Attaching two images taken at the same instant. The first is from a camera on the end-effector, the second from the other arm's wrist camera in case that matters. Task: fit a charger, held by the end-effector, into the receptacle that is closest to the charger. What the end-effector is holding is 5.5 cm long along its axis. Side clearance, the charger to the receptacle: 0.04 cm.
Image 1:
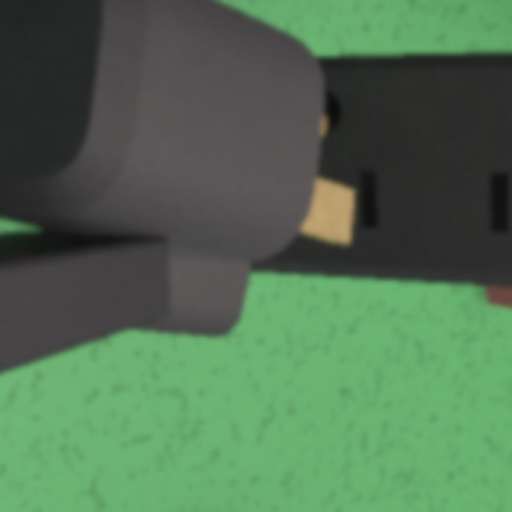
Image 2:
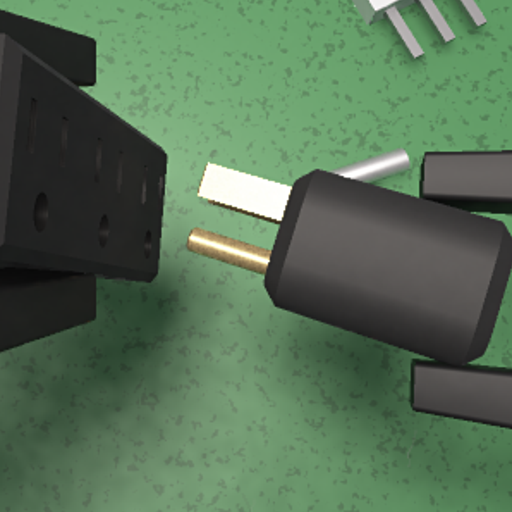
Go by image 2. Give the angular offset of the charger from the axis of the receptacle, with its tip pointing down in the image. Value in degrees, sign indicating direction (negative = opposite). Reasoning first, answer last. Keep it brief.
Tip at [198, 208]
50 mm back along its center line: [465, 291]
If it were straight, that would be at [477, 225]
The difference has a component of 66.5 px down in the image
At about 5.68 px/mm, that's 66.5 / 5.68 = 11.7 mm
Its back end leans asin(11.7 / 50) = 14° that way, so its tip points up in the image
Answer: -14
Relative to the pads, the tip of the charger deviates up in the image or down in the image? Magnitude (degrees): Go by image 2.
13° up
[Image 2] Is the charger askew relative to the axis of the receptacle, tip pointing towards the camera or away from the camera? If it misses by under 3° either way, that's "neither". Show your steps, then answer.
If it were straight, the charger would be seen about 78° from end-on
It's seen about 80° from end-on
Its back end leans 80 - 78 = 2° away from the camera, so its tip points towards the camera
Answer: neither
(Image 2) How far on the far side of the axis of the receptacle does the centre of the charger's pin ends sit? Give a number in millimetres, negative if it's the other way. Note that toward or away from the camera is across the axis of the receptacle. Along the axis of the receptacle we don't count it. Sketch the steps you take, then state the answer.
Image 2: tip at [198, 208], receptacle at [150, 214]
Image 1: tip at [305, 174], receptacle at [322, 157]
Let g be the gap along the axis, d the offset away from image 2's camera, and s the offset downward in image 2
s ≈ -1.7 mm
In image 2 it looks 9.2 mm out along the axis: 0.97 g + 0.25 d = 9.2
In image 1 it looks 2.3 mm out along the axis: 0.47 g + 0.88 d - 0.01 s = 2.3
Solving: g = 10.2 mm, d = -2.9 mm
Answer: -2.9
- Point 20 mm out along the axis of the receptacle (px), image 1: [241, 166]
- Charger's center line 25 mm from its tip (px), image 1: [189, 134]
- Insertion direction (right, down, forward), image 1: [0.54, -0.01, 0.84]
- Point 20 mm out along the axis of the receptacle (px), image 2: [251, 221]
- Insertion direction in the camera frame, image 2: [-0.95, -0.05, 0.31]
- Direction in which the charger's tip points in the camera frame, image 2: [-0.92, -0.28, 0.29]
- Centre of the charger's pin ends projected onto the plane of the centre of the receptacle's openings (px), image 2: [147, 205]
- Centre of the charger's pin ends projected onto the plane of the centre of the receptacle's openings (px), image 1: [345, 169]
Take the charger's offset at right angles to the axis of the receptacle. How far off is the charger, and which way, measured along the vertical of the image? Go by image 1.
1.8 mm toward the bottom
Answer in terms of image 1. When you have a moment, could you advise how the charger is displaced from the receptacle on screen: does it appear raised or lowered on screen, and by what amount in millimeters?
Lowered, 1.8 mm
